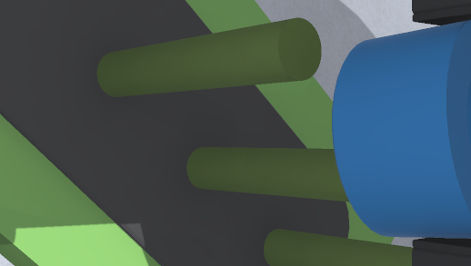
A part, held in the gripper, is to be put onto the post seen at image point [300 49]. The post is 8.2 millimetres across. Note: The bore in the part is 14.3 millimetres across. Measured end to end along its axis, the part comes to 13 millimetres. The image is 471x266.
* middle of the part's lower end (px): (382, 137)
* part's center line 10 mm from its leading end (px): (466, 129)
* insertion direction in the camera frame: [-0.53, 0.01, 0.85]
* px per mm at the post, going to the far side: 5.3
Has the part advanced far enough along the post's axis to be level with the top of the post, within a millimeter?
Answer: no
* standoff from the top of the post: 7.4 mm
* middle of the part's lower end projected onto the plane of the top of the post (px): (333, 137)
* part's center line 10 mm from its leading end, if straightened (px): (460, 137)
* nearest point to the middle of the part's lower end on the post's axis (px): (348, 42)
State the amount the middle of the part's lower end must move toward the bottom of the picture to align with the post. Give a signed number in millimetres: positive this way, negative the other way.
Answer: -11.9
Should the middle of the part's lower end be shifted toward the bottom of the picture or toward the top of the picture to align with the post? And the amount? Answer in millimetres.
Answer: 11.9 mm up
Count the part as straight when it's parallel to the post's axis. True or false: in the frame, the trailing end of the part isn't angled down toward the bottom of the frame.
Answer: True
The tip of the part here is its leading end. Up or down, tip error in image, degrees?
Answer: Down 3.9°
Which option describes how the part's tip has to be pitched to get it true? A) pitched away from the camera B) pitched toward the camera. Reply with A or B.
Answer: A
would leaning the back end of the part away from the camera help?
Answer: no
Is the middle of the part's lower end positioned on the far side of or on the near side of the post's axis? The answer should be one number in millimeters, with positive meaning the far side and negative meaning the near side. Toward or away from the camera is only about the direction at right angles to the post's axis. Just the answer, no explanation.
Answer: 5.4
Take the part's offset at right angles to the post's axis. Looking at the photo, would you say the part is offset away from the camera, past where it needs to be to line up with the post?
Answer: Yes
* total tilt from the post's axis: 10.8 degrees
